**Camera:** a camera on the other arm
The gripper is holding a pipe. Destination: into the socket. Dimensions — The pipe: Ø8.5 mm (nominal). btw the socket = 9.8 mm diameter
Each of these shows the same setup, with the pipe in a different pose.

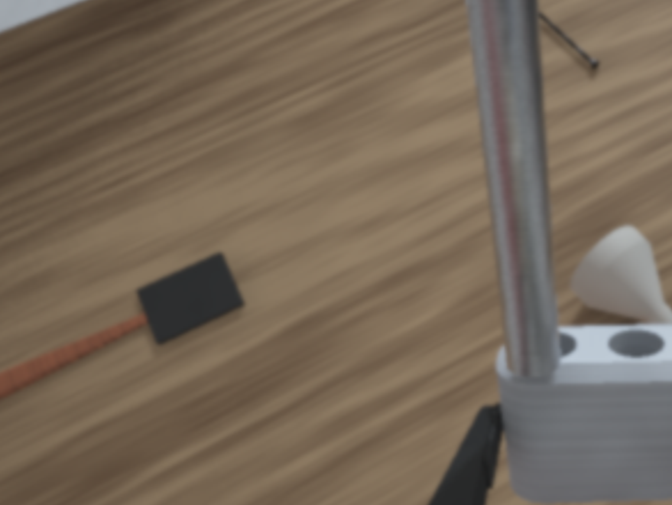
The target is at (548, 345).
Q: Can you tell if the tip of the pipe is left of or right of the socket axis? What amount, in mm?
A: 3 mm left
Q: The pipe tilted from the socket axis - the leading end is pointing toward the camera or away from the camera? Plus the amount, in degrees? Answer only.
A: 0°
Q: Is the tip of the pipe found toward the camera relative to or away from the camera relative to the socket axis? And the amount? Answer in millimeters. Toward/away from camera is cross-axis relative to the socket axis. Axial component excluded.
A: 8 mm toward
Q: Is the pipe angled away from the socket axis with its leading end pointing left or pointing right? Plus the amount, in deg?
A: 0°
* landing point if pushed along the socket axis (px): (534, 370)

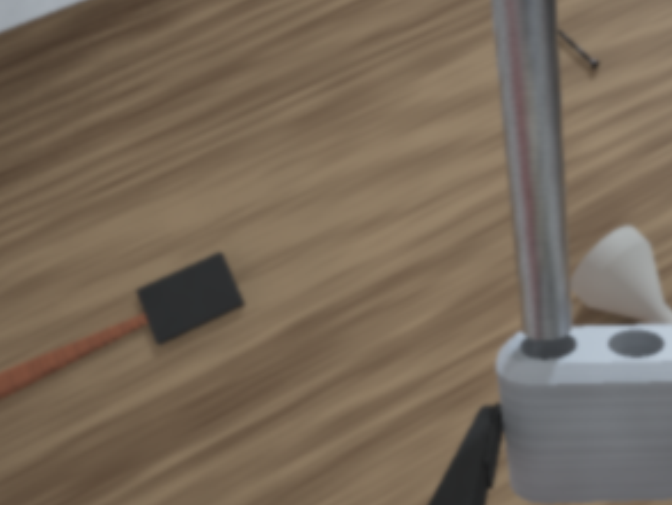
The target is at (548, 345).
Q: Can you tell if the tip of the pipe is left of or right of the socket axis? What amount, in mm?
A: 0 mm
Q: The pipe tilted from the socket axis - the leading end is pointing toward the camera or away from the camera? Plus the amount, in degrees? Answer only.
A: 0°
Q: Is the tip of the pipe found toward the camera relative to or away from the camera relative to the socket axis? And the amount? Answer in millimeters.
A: 0 mm
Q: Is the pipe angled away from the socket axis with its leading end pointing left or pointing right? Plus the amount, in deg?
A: 0°
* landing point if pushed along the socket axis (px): (548, 345)

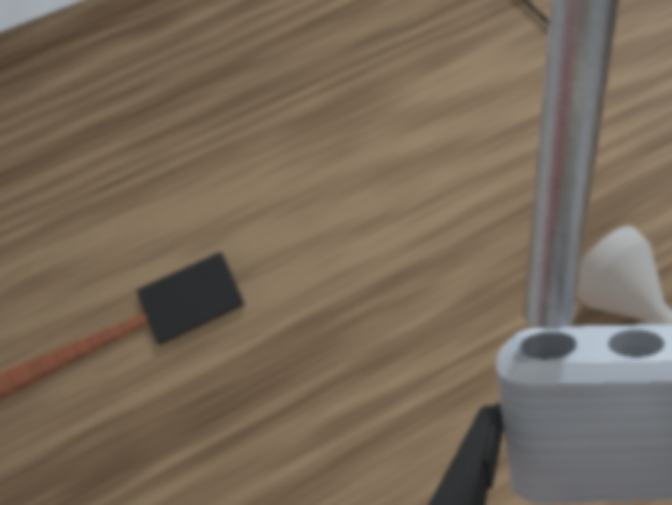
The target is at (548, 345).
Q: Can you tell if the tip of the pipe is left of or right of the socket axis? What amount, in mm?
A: 0 mm
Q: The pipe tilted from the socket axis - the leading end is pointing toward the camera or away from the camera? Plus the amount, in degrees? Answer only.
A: 4° away
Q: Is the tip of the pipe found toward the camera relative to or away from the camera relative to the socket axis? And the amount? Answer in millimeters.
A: 0 mm
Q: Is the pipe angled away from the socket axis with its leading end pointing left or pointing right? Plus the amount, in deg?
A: 9° left
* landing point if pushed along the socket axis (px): (550, 344)

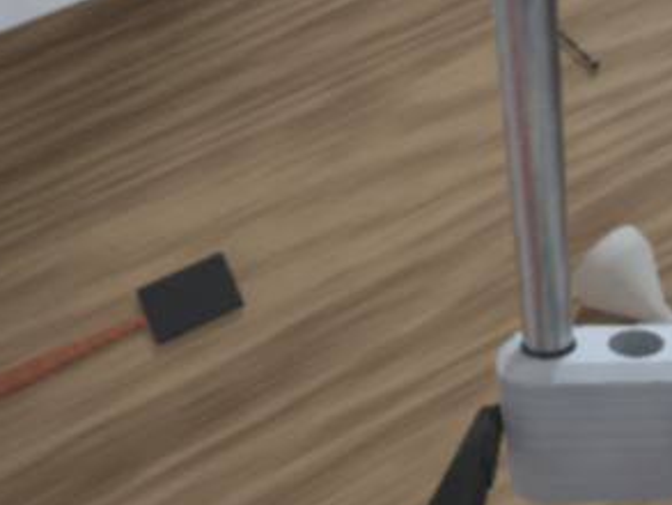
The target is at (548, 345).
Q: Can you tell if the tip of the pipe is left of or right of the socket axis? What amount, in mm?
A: 0 mm
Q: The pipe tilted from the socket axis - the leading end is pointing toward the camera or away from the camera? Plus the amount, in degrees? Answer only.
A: 0°
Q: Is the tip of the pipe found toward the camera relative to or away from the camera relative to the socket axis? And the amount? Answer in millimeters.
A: 0 mm
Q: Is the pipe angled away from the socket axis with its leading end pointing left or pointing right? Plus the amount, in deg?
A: 0°
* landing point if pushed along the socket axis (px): (548, 346)

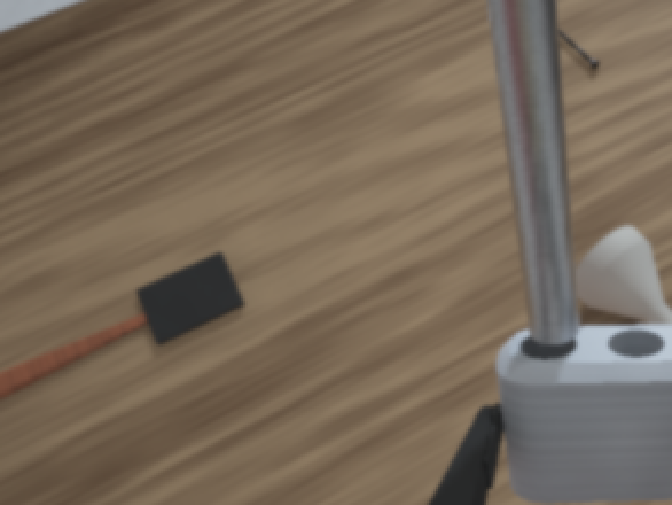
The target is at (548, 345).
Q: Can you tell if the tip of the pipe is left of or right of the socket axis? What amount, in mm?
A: 1 mm right
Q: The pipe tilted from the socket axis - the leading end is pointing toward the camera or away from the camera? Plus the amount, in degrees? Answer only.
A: 7° away
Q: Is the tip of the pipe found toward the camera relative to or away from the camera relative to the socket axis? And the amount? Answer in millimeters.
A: 1 mm away
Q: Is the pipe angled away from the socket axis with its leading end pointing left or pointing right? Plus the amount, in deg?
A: 2° right
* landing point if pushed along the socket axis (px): (555, 342)

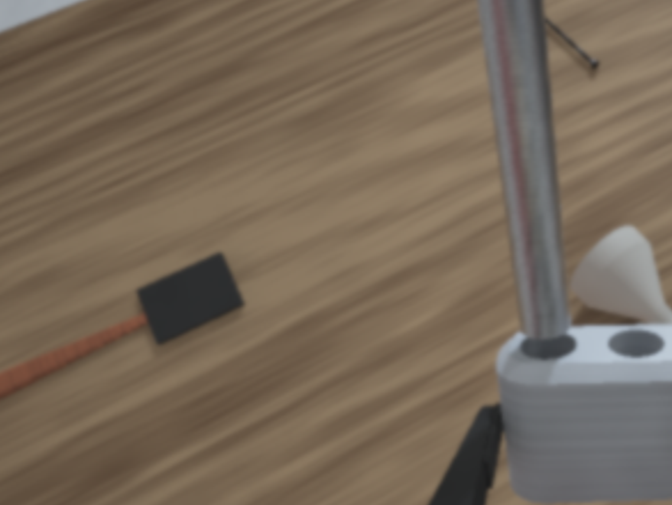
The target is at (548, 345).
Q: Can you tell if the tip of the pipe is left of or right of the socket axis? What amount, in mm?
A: 0 mm
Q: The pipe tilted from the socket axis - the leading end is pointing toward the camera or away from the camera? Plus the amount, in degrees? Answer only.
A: 1° away
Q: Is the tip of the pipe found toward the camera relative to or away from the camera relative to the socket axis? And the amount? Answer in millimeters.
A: 0 mm
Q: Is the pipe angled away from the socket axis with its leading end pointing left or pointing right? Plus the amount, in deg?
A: 2° right
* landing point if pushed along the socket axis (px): (547, 346)

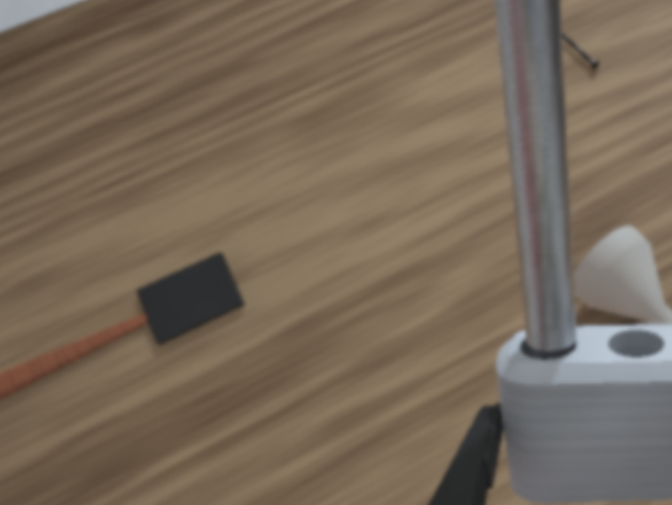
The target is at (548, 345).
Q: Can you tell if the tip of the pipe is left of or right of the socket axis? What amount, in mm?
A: 1 mm right
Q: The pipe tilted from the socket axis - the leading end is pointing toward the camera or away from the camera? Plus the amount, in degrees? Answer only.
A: 0°
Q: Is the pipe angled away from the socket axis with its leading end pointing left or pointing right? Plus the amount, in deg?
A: 0°
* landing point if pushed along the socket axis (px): (551, 344)

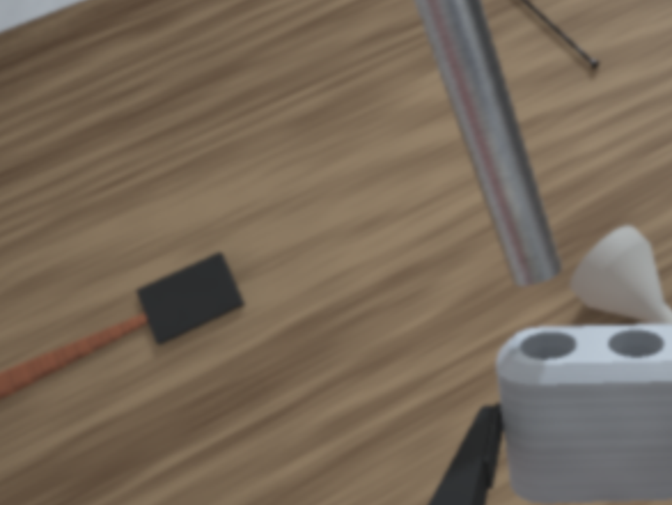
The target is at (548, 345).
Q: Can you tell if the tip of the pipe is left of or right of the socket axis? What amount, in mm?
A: 1 mm left
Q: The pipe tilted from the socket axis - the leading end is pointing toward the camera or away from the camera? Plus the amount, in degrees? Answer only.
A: 4° toward
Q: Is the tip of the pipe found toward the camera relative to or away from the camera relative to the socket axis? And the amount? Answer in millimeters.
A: 1 mm away
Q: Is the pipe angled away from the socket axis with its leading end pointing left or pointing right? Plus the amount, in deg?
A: 13° right
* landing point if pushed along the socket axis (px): (542, 342)
